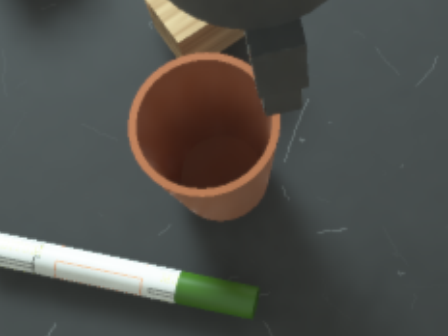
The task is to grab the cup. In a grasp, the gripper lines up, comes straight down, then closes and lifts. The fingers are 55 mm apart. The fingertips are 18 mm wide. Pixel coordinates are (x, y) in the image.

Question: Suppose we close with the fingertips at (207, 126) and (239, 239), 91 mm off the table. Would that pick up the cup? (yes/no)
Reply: no
